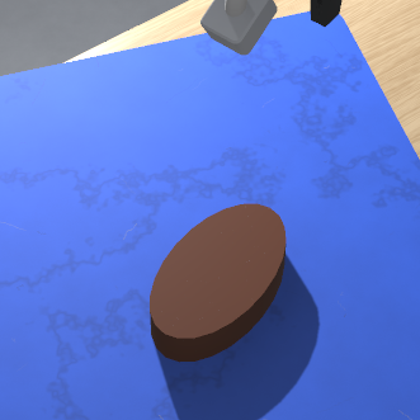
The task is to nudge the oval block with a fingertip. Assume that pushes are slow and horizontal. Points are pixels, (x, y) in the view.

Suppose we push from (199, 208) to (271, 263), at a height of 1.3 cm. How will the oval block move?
It slides, and turns clockwise by about 40° (seen from above).
